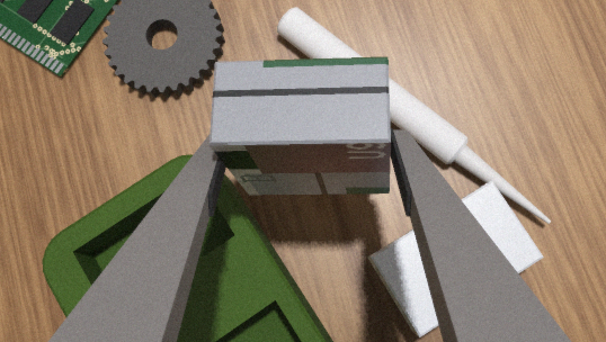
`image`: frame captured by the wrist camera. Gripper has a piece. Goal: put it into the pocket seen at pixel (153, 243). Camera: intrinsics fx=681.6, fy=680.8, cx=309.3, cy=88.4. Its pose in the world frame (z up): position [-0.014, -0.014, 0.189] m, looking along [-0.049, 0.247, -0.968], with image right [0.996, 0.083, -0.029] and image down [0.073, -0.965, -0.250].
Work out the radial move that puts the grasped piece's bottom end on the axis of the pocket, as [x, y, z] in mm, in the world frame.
[-41.9, -24.7, 0.0]

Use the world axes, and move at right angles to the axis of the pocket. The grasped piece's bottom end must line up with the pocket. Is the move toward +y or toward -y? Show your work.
Move to the right ≈ -43.8 mm, along [1.00, 0.08, 0.00]
Move toward the bottom of the picture ≈ 21.1 mm, along [0.08, -1.00, 0.00]
y: -43.8 × 0.08 + 21.1 × -1.0 = -24.6 mm
Answer: -y

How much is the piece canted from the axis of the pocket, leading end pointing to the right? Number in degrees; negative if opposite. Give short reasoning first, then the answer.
Leading end at (319, 160)
30 mm back along its center line: (307, 123)
If it were straight, that would be at (316, 140)
The difference has a component of 9.8 px to the left
At about 4.54 px/mm, that's 9.8 / 4.54 = 2.2 mm
Its rear end leans asin(2.2 / 30) = 4° that way, so its leading end points to the right
Answer: 4

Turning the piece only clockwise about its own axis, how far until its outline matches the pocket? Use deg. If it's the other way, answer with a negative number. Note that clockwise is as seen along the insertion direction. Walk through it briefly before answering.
Across its leading end, its midline runs from (253, 161) to (386, 159)
Matched to the pocket, that would run from (262, 197) to (373, 123)
So it's rolled about 34° clockwise
Answer: -34

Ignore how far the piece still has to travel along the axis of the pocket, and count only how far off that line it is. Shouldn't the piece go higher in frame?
No

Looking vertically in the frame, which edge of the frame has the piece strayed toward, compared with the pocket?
The top edge

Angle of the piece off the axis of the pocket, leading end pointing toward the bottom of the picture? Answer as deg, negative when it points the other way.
7

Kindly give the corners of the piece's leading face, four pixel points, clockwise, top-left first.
(254, 130), (385, 127), (387, 191), (251, 193)

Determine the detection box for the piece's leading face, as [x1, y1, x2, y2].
[251, 127, 387, 193]

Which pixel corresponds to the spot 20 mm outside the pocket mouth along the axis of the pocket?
(132, 241)

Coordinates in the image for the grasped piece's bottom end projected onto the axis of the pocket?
(148, 242)

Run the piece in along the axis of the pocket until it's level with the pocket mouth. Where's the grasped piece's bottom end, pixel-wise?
(319, 163)
